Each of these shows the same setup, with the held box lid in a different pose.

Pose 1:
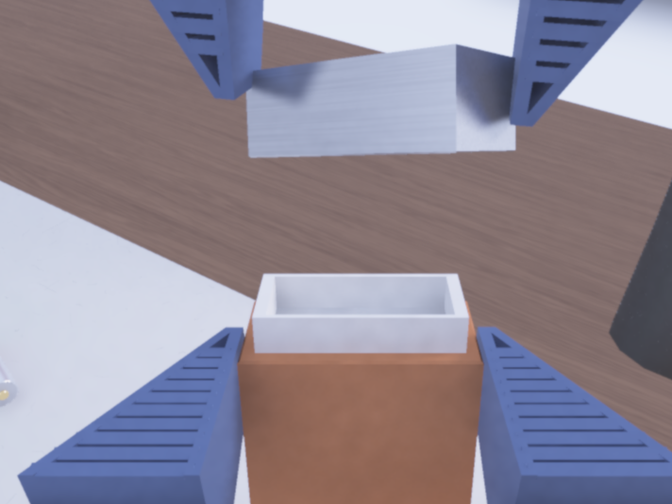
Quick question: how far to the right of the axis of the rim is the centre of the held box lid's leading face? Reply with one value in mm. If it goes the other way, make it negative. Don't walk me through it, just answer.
+3.2

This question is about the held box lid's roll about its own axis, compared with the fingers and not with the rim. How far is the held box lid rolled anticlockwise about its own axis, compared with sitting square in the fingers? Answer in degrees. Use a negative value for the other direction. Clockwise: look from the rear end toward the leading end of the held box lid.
-30.0

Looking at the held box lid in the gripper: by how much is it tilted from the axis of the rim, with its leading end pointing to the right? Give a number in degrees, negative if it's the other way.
+1.5

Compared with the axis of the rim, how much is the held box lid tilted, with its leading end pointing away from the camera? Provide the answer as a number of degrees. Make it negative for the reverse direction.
-18.8

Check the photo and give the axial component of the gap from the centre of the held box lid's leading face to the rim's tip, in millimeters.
34.0 mm

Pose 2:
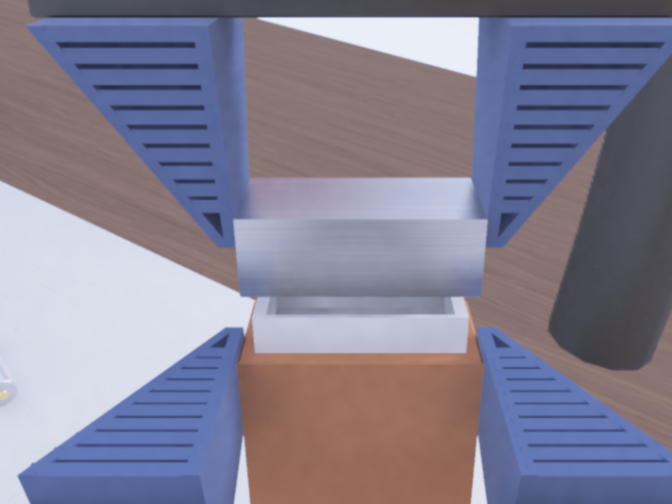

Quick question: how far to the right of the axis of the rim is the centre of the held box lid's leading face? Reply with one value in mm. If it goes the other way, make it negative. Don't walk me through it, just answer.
0.0

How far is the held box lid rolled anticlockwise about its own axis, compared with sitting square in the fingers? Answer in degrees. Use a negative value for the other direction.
0.0

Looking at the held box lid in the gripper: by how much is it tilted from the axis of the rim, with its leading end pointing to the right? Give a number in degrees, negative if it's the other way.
0.0

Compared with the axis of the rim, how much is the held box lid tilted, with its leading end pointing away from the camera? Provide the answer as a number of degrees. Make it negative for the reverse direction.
0.0

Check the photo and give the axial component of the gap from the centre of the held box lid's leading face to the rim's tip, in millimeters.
6.0 mm

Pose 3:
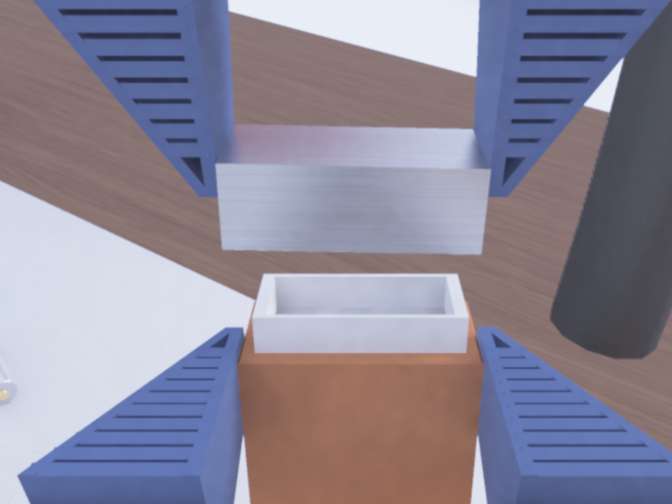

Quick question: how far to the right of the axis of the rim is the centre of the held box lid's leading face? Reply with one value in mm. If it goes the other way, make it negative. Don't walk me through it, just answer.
-1.7

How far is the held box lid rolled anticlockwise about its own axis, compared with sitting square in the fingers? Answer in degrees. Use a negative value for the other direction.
0.0

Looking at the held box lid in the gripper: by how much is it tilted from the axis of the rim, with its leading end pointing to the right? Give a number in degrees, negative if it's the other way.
-1.3

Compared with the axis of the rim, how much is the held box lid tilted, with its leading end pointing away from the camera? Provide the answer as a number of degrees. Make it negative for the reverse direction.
+1.6

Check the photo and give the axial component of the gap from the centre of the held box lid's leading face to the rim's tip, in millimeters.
19.3 mm

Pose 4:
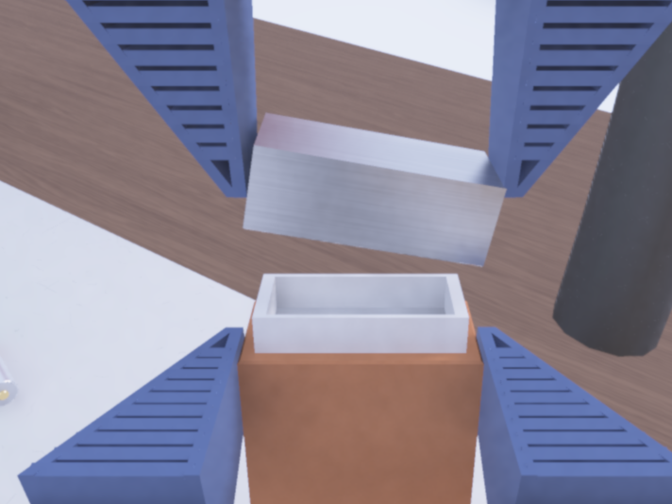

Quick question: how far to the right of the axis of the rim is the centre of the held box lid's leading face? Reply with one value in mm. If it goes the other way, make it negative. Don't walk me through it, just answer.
+0.6

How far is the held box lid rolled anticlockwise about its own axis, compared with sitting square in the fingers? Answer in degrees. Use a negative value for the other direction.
+1.6

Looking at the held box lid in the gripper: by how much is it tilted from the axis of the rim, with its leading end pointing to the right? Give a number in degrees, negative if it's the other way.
-10.9

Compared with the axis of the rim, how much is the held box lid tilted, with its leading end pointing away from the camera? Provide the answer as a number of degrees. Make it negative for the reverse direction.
-0.3

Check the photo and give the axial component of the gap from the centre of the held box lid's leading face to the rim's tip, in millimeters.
16.3 mm

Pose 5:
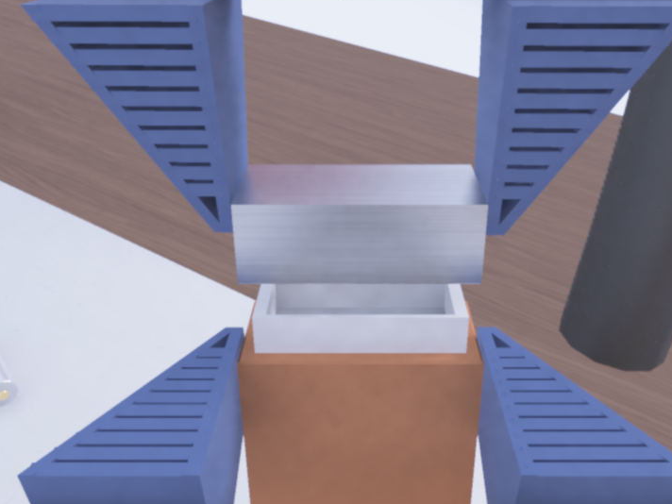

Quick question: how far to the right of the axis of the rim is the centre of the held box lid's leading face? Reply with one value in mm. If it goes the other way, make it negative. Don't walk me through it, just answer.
-0.2

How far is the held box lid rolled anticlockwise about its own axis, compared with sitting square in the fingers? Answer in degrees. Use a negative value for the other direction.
+1.4

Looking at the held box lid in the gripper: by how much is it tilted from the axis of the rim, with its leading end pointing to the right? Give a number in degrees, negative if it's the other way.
0.0

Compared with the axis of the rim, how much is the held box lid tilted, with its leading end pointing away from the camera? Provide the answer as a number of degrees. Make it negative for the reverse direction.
0.0

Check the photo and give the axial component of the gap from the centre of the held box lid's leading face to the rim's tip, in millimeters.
9.2 mm
